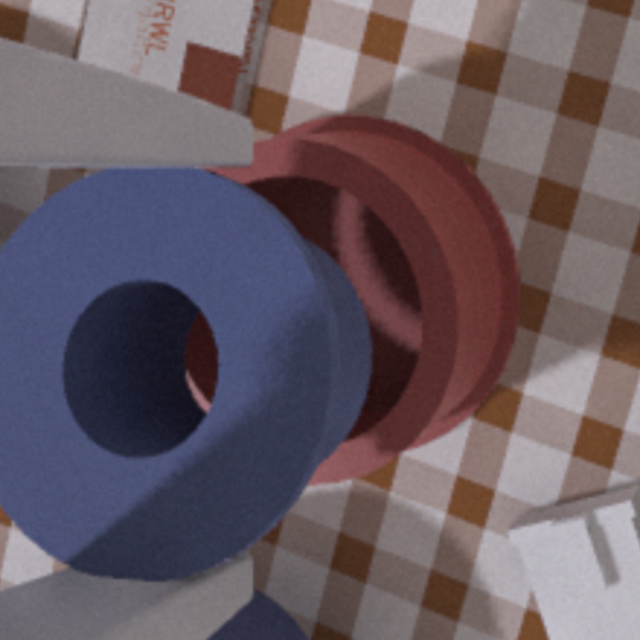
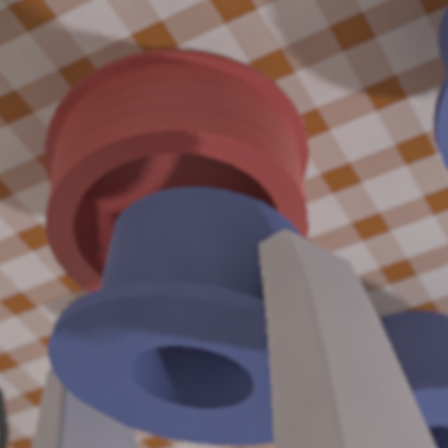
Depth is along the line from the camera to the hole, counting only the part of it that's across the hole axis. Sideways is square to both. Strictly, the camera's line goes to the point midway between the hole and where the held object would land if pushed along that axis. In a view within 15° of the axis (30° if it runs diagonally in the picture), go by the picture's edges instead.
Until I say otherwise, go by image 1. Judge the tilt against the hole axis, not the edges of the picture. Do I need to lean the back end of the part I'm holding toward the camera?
No.

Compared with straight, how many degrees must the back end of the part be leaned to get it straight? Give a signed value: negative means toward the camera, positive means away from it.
+5°

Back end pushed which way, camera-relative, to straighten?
Away from the camera.

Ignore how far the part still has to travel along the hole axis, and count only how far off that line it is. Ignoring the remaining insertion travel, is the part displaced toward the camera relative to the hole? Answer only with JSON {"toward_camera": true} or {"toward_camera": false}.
{"toward_camera": false}

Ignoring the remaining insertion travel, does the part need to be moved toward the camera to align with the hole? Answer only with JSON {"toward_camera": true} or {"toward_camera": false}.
{"toward_camera": true}

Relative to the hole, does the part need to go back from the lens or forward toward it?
Forward toward the lens, 4.2 mm.

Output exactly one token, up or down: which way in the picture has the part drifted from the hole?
down

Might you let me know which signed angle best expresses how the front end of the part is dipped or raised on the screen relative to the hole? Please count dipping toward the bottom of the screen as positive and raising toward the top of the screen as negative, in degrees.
+10°

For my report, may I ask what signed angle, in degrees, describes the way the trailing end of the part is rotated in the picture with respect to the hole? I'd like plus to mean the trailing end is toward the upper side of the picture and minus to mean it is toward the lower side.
+10°

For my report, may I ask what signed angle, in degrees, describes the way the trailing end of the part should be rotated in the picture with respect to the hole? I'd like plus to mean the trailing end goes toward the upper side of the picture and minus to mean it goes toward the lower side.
-10°
